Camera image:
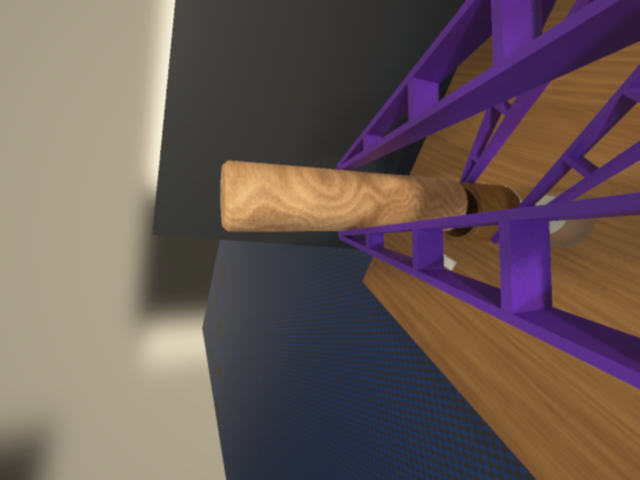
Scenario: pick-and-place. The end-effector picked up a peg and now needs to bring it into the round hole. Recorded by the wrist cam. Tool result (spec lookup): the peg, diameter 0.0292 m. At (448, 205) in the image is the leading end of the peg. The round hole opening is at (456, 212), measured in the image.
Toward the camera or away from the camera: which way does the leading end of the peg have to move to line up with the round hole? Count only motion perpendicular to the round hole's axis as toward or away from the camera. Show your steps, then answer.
Tip at (448, 205), round hole at (456, 212)
Gap along the axis ≈ 11.5 mm
Pushed straight in, it lands at (463, 205)
Its miss has a component of 5.9 px toward the camera
Scale that way ≈ 1.37 px/mm
Offset = 5.9 / 1.37 = 4.3 mm
Final answer: away
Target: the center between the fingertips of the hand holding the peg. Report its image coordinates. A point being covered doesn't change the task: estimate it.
(341, 201)
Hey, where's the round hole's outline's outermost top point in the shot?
(458, 187)
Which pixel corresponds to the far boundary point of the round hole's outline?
(438, 211)
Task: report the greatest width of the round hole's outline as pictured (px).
50 px
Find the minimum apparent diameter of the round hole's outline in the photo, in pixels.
40 px
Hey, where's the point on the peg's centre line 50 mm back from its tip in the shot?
(374, 202)
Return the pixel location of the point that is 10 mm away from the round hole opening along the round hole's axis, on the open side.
(444, 212)
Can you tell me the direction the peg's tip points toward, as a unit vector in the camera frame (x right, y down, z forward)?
[0.92, -0.01, 0.39]
